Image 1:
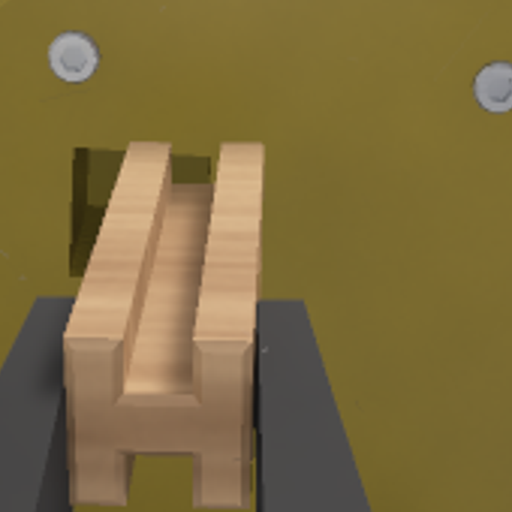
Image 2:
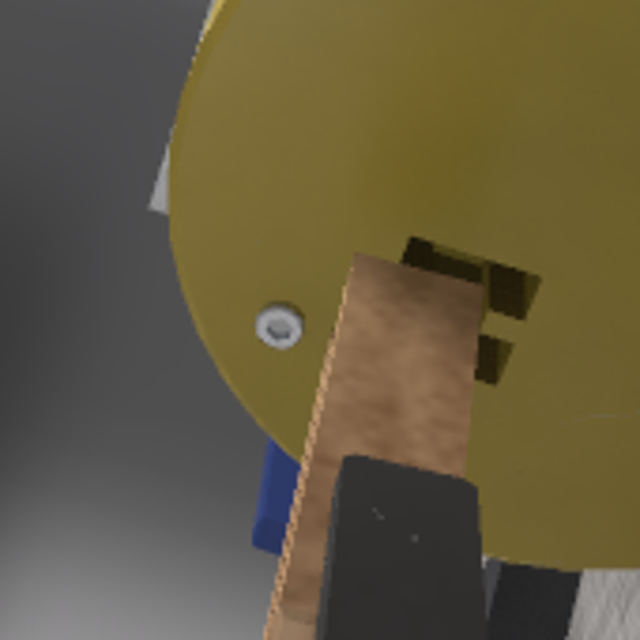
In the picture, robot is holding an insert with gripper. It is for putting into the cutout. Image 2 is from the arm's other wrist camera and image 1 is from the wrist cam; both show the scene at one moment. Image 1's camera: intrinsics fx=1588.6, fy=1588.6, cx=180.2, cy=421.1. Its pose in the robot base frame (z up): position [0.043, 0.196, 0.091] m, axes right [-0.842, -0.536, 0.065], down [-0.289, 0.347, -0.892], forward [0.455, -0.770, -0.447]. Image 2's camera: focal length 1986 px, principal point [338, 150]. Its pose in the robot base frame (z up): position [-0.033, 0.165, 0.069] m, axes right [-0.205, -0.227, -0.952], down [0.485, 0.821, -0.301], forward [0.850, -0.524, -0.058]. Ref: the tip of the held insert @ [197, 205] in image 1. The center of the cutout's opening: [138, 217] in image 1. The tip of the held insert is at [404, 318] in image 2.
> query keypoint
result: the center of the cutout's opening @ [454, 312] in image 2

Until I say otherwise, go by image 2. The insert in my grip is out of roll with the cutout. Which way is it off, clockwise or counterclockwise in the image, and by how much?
Counterclockwise, by 4°.
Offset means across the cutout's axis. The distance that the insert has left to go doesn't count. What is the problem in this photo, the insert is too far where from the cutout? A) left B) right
A
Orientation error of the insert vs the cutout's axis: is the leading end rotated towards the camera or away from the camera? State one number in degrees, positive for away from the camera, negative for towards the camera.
-2
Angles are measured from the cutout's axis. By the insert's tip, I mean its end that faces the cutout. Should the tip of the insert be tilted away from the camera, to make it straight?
Yes
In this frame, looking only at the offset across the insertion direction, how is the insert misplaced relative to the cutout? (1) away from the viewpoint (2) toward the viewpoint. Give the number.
2
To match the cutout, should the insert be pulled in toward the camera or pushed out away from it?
Pushed out
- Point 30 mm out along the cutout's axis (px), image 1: [115, 361]
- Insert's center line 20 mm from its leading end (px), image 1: [181, 295]
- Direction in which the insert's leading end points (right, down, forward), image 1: [0.06, -0.42, 0.90]
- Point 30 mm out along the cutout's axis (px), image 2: [438, 535]
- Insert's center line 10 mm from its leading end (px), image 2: [391, 393]
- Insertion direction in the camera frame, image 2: [0.09, -0.46, 0.88]
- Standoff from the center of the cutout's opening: 11 mm
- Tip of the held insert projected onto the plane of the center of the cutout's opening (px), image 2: [412, 246]
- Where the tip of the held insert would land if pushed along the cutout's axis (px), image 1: [199, 162]
